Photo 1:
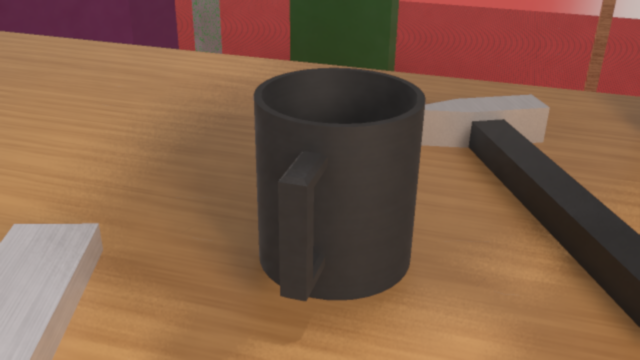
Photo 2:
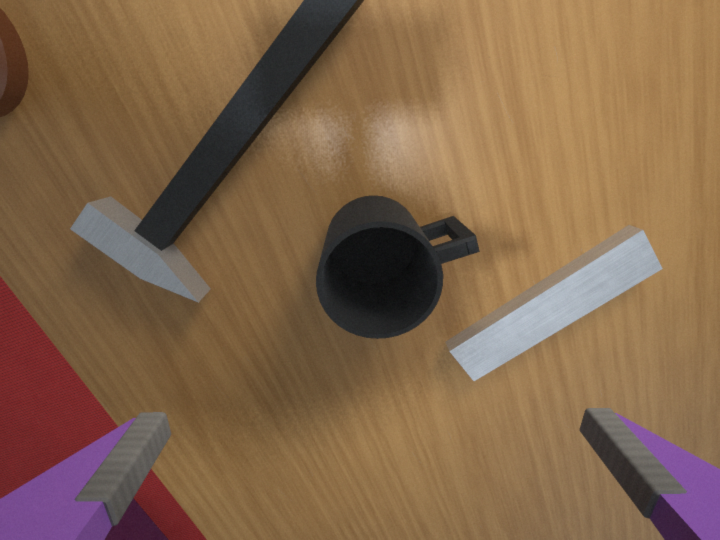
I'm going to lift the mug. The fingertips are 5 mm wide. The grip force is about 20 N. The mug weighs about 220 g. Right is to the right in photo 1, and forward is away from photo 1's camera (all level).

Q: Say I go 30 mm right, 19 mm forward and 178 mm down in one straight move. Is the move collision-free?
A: No.
